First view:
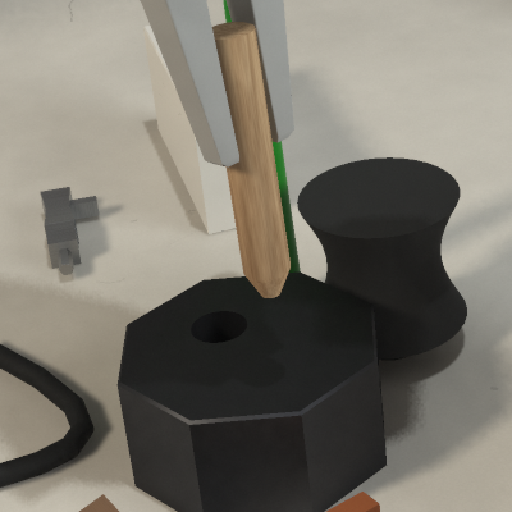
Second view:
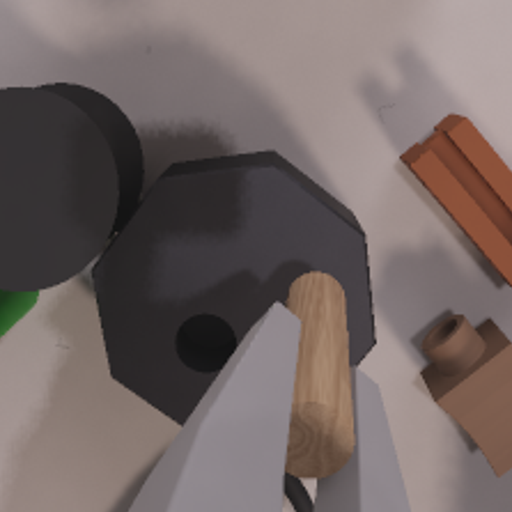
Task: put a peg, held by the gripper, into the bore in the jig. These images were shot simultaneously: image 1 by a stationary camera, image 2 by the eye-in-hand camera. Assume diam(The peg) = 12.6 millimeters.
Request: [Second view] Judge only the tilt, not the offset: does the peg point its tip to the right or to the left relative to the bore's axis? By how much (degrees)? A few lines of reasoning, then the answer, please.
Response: Tip at (316, 289)
50 mm back along its center line: (313, 376)
If it were straight, that would be at (333, 364)
The difference has a component of 19.1 px to the left
At about 5.88 px/mm, that's 19.1 / 5.88 = 3.2 mm
Its tail end leans asin(3.2 / 50) = 4° that way, so its tip points to the right
Answer: right, 4°
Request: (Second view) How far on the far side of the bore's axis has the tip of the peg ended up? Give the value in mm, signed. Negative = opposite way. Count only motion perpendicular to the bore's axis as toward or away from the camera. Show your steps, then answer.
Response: The second view: tip at (316, 289), bore at (205, 343)
The first view: tip at (271, 293), bore at (219, 326)
Let g be the gap along the axis, d the offset away from the second view's camera, and s the offset to the right in the second view
s ≈ 26.3 mm
In the second view it looks -16.9 mm out along the axis: 0.32 g + 0.93 d - 0.17 s = -16.9
In the first view it looks 6.6 mm out along the axis: 0.84 g + 0.15 d - 0.52 s = 6.6
Solving: g = 28.3 mm, d = -23.1 mm
Answer: -23.1
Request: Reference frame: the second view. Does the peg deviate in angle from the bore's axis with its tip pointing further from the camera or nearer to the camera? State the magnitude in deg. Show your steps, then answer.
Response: Tip at (316, 289)
50 mm back along its center line: (313, 376)
If it were straight, that would be at (333, 364)
The difference has a component of 13.1 px further from the camera
At about 5.55 px/mm, that's 13.1 / 5.55 = 2.4 mm
Its tail end leans asin(2.4 / 50) = 3° that way, so its tip points nearer to the camera
Answer: nearer, 3°
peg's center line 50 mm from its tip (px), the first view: (243, 120)
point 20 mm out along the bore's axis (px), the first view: (210, 267)
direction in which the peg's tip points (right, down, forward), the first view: [0.11, 0.90, 0.41]
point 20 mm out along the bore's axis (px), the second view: (200, 369)
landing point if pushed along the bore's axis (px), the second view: (310, 261)
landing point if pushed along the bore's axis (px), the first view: (281, 381)
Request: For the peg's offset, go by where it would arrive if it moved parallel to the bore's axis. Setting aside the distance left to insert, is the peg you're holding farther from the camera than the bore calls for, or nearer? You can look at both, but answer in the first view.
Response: Nearer
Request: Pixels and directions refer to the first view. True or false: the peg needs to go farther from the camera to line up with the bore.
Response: True
